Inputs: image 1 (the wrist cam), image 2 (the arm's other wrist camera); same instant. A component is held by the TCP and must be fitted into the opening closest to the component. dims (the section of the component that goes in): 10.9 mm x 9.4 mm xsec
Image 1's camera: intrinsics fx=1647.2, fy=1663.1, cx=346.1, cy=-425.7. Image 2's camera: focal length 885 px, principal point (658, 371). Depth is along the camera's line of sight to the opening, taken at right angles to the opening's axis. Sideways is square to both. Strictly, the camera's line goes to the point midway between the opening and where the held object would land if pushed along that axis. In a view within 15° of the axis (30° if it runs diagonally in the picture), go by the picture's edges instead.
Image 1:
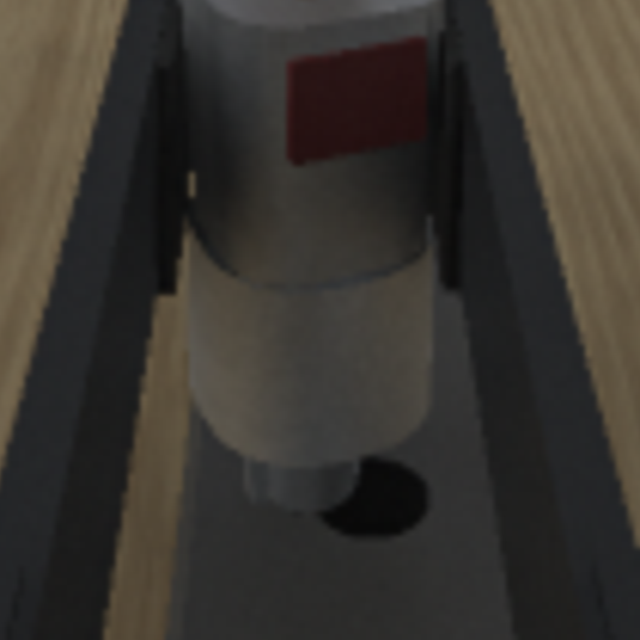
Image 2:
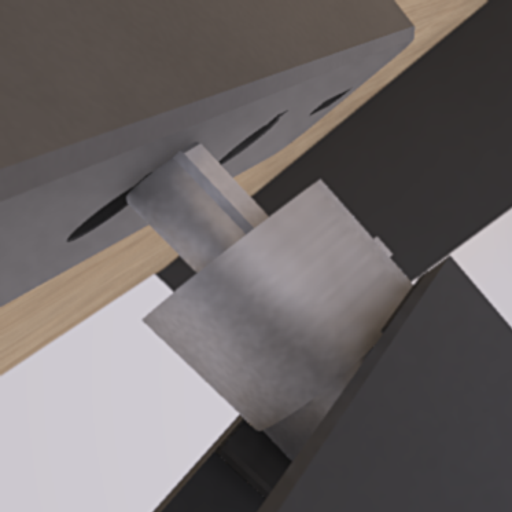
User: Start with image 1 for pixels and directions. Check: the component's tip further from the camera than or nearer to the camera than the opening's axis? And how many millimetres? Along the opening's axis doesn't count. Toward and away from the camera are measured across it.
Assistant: further, 2 mm
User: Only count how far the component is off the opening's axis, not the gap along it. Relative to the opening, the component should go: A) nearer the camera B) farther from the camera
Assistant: A
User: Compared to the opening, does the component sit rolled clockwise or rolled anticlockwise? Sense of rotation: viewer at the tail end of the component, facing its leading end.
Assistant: anticlockwise
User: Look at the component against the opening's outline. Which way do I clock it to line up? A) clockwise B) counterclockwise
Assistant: A
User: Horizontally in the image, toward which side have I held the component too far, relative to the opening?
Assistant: The left.
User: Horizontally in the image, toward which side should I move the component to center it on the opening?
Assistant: The right.
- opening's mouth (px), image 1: (370, 496)
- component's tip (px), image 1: (308, 479)
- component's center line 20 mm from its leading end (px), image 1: (308, 281)
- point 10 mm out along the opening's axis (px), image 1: (371, 397)
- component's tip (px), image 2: (162, 172)
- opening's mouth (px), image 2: (113, 208)
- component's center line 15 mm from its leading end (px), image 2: (267, 282)
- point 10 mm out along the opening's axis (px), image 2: (187, 282)
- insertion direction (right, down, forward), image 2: [-0.58, -0.73, -0.36]
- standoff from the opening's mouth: 0 mm
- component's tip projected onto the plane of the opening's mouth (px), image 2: (161, 171)
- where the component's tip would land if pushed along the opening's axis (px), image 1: (308, 480)
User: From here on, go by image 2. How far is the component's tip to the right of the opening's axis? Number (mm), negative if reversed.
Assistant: 6
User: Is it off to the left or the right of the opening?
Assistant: right
